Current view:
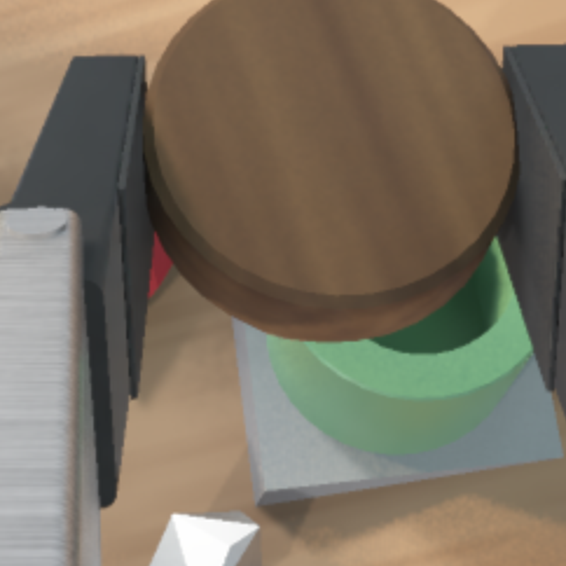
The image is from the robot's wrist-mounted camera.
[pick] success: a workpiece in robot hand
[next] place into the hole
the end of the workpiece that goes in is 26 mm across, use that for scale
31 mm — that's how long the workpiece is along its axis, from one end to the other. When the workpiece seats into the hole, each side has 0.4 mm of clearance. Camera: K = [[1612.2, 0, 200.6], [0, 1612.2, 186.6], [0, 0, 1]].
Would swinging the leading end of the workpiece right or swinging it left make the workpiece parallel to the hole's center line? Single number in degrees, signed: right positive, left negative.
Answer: 2
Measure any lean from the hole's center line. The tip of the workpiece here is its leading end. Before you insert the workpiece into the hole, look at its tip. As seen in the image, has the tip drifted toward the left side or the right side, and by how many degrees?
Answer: The left side, 2 degrees
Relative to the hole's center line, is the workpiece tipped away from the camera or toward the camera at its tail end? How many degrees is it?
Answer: Away, 4 deg
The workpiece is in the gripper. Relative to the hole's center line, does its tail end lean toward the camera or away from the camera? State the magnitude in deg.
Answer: Away, 4 deg
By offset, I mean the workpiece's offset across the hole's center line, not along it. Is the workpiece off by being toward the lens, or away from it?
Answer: Toward the lens, 14.7 mm.
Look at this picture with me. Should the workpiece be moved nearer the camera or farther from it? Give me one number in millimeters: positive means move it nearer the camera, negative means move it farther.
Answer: -14.7 mm
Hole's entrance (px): (418, 258)
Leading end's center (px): (301, 247)
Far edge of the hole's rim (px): (441, 169)
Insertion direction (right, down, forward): [0.01, 0.36, 0.93]
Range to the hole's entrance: 21.9 cm
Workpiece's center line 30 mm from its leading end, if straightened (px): (317, 143)
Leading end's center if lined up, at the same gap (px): (453, 162)
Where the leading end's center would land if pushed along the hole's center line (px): (288, 331)
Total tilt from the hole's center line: 4 deg
